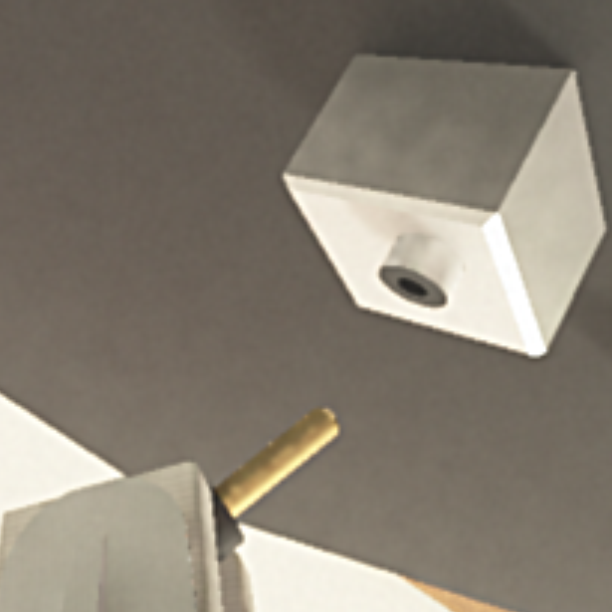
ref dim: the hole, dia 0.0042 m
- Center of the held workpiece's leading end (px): (329, 417)
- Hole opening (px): (412, 287)
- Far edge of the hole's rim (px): (409, 292)
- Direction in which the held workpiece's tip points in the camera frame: [0.79, -0.56, 0.25]
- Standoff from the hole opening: 19.8 mm
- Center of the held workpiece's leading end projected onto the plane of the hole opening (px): (402, 285)
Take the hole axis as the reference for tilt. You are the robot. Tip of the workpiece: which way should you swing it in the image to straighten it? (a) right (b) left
b
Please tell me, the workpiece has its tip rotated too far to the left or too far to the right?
Too far to the right.
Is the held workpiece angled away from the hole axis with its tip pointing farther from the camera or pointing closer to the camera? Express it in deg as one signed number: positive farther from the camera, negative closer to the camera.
8
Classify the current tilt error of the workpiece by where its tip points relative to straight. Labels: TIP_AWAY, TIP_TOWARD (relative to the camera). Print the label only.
TIP_AWAY
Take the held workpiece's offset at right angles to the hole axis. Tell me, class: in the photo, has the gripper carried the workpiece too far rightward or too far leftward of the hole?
It has carried it too far leftward.
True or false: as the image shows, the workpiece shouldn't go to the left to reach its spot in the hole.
True
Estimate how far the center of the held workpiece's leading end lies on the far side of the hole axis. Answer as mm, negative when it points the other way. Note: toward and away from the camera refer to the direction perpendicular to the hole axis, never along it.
0.9
